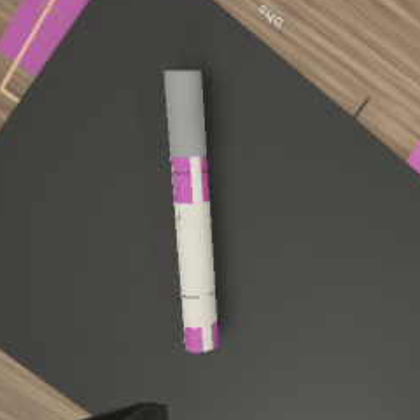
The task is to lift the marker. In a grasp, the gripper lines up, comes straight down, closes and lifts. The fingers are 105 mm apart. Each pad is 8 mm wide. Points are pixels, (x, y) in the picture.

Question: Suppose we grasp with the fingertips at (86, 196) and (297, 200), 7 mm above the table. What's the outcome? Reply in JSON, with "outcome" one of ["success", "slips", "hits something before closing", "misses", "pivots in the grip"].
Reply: {"outcome": "success"}
